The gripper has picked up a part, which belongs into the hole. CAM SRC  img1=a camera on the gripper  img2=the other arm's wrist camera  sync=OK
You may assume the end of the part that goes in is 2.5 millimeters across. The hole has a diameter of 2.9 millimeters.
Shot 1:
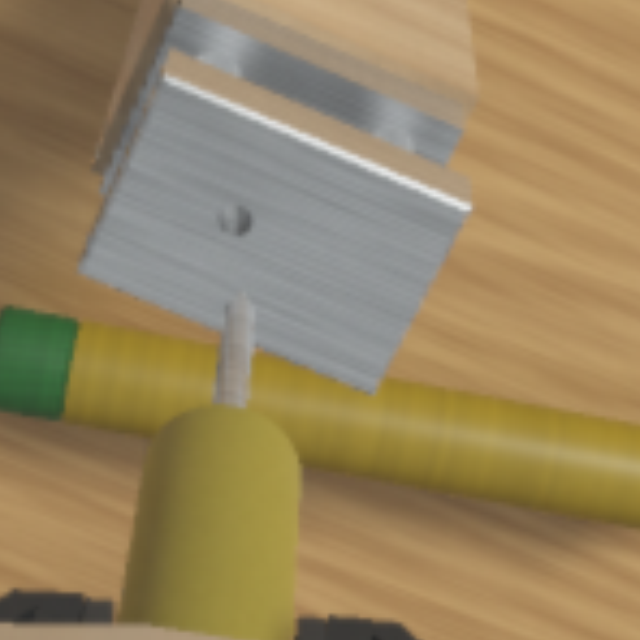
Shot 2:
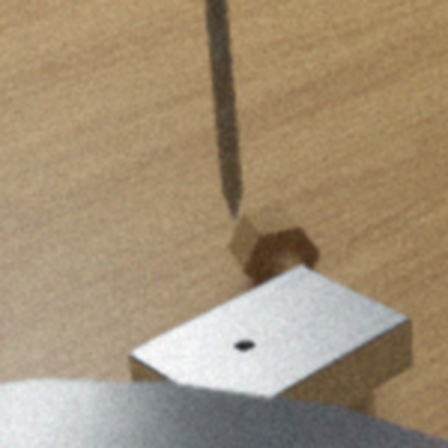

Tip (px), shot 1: (241, 293)
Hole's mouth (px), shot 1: (235, 220)
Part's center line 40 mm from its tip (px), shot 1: (213, 549)
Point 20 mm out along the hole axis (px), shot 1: (222, 316)
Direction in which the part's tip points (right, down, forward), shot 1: [0.04, -0.49, 0.87]
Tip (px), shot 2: (234, 220)
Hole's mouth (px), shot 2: (244, 345)
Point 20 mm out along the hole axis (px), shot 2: (230, 198)
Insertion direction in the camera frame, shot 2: [0.07, 0.86, 0.51]
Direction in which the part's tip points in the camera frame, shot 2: [0.06, 0.86, 0.51]
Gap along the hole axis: 16 mm
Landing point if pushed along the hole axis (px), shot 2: (246, 339)
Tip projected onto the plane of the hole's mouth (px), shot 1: (251, 215)
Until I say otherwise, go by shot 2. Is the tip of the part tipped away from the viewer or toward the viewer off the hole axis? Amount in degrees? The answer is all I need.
0 degrees
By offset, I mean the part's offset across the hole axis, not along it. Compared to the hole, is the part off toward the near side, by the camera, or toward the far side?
Toward the far side, 1 mm.
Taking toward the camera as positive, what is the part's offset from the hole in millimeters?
-1 mm
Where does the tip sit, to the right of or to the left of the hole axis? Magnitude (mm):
0 mm
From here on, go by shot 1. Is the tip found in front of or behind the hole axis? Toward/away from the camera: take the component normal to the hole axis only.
In front
